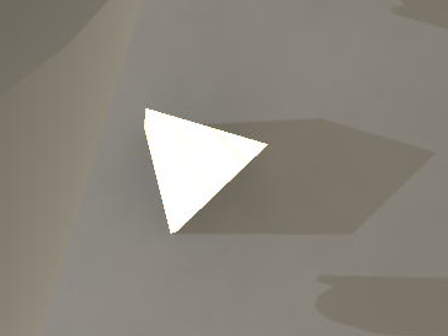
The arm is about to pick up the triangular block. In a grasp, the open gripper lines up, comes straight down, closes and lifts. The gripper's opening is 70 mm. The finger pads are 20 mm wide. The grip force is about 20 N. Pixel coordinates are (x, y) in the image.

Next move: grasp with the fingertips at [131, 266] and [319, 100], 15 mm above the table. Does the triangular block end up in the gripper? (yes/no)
yes
